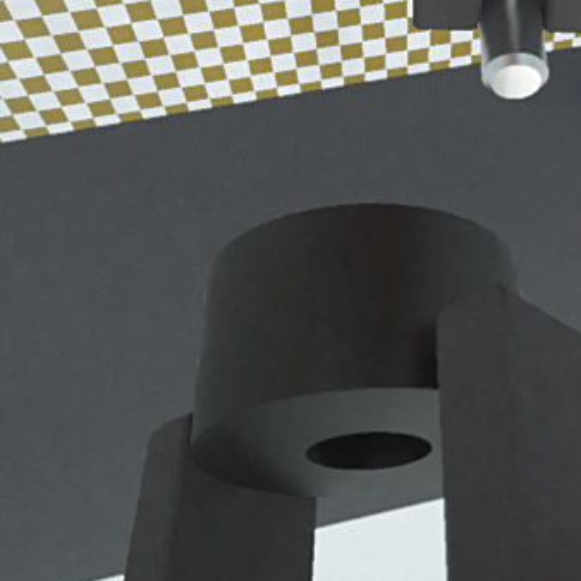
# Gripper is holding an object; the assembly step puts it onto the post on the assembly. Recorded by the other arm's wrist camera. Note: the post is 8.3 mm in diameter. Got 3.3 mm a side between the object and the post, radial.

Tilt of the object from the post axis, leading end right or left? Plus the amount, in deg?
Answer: 4.1° left
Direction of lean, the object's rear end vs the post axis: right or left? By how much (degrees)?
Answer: 4.1° right
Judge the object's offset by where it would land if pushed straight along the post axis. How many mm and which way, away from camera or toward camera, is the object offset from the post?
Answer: 20.3 mm away from the camera.
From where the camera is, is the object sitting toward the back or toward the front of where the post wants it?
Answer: back
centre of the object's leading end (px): (364, 285)
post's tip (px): (515, 82)
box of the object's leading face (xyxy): [207, 201, 517, 347]
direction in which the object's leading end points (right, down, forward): [-0.06, -0.80, 0.59]
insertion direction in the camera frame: [0.01, -0.81, 0.59]
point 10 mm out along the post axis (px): (521, 146)
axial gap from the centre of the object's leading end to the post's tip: 17.7 mm
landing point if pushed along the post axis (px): (370, 176)
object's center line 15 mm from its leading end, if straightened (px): (359, 395)
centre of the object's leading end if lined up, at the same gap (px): (526, 201)
